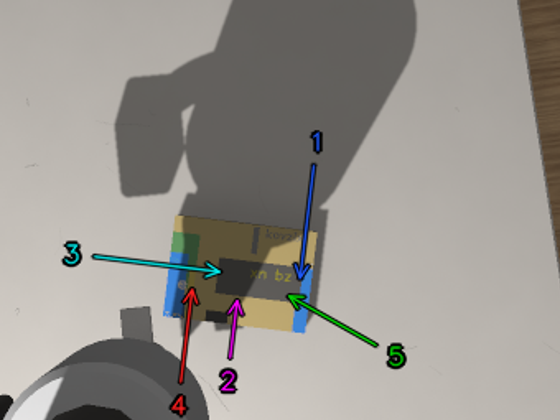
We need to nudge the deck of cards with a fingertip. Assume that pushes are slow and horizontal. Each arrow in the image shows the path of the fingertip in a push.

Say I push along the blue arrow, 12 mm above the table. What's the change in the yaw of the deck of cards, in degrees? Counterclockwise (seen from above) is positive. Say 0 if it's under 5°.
-31
